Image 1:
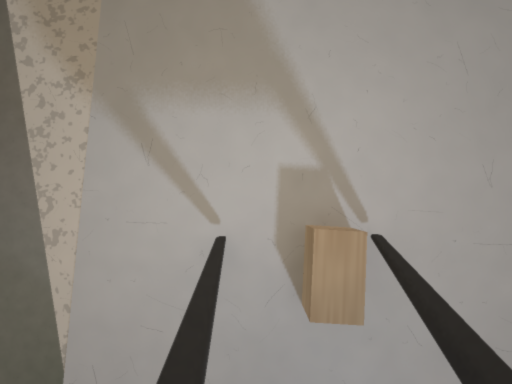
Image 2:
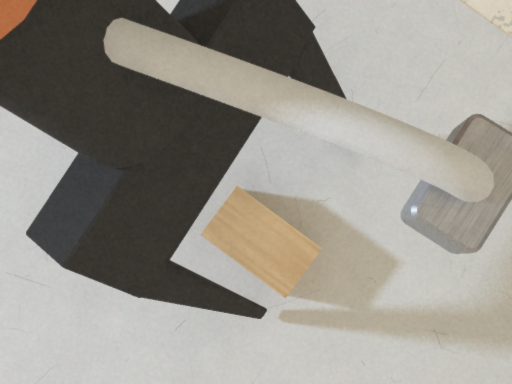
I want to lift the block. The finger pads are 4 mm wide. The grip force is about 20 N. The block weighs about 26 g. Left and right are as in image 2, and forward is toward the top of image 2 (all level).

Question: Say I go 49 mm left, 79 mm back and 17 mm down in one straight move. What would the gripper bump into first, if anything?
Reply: The table
